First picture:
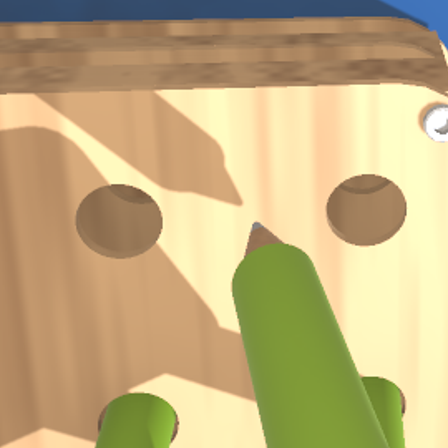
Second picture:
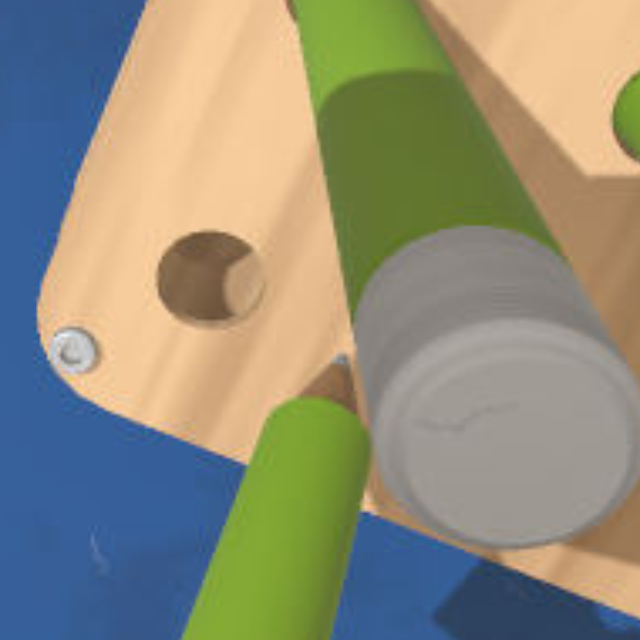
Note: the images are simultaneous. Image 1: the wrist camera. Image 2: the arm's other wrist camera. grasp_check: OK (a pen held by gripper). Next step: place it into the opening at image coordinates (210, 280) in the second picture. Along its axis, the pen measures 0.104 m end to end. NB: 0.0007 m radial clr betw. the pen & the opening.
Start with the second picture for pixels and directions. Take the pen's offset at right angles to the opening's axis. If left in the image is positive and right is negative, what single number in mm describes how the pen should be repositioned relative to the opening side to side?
+12.4 mm

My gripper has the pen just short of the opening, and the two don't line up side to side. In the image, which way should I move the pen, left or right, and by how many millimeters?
Left, 12.4 mm

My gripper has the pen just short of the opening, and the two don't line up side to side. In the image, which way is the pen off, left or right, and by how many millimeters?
Right, 12.4 mm

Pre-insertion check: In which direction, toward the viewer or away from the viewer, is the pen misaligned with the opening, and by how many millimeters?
Away from the viewer, 7.0 mm

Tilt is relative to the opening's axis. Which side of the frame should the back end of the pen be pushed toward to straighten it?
Right
